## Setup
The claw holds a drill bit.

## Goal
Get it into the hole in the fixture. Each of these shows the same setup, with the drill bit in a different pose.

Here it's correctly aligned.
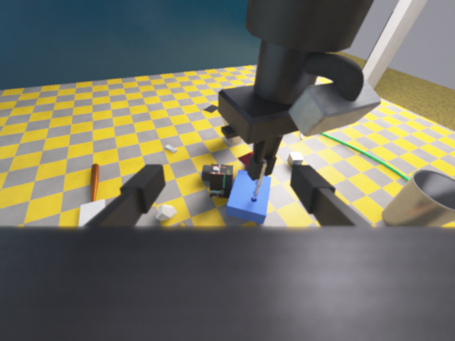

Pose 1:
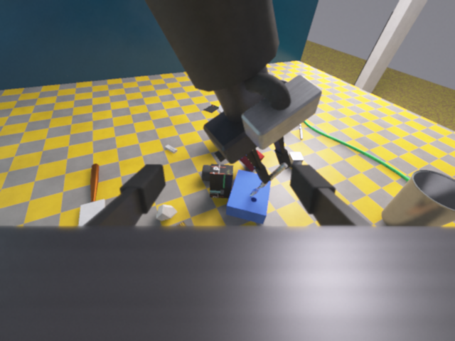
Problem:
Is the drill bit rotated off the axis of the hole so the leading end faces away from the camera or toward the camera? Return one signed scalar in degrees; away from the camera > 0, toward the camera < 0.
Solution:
-11
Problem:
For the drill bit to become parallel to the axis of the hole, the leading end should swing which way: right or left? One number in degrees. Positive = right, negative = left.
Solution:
27
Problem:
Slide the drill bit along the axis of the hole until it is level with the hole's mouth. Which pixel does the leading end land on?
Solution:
(250, 195)

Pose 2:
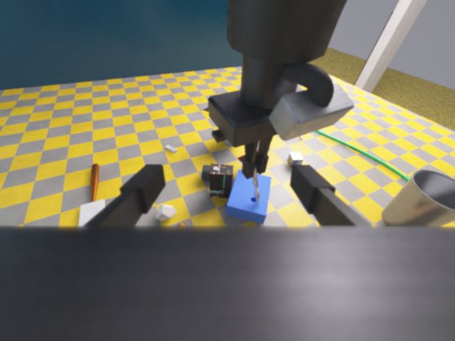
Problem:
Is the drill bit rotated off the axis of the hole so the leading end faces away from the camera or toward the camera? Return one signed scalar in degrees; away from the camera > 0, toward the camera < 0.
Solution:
-18
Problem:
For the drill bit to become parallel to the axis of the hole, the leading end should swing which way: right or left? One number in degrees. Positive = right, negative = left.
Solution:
-19
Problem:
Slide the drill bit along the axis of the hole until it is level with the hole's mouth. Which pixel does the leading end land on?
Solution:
(257, 204)

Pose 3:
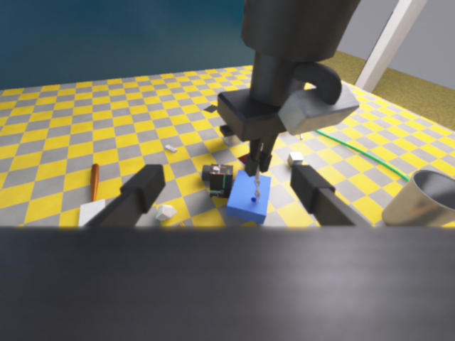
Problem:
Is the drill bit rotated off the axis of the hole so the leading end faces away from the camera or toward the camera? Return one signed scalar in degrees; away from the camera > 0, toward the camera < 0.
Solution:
-21
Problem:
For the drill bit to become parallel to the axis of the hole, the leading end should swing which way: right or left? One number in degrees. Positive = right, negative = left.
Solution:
-15
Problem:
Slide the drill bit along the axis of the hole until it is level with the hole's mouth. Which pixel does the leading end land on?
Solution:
(257, 202)

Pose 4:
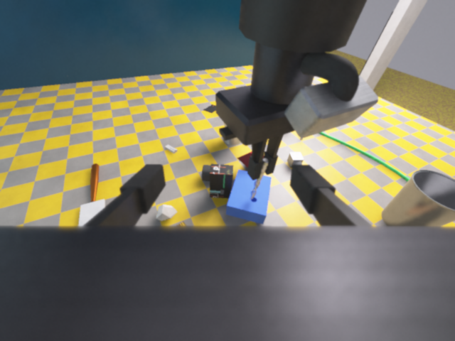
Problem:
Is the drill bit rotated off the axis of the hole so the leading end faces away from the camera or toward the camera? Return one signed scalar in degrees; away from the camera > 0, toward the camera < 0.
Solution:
-4
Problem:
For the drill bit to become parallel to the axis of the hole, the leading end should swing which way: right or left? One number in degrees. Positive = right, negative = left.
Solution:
4
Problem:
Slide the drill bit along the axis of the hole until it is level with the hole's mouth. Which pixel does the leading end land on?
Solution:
(250, 200)

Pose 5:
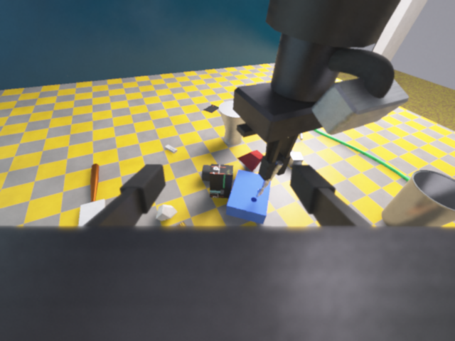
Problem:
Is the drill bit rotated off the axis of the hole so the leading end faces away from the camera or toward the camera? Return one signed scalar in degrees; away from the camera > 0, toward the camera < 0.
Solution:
0
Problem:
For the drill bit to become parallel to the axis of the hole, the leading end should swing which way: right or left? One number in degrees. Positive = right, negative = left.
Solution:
11
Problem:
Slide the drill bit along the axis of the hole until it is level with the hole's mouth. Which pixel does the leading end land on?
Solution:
(256, 199)

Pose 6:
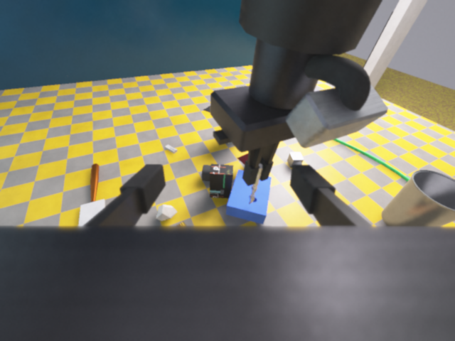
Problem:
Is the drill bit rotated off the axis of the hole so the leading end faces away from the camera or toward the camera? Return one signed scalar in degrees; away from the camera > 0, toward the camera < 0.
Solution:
0
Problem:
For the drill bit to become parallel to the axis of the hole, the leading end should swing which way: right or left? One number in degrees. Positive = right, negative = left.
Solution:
0
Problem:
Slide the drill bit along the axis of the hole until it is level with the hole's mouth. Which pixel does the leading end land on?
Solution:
(249, 205)
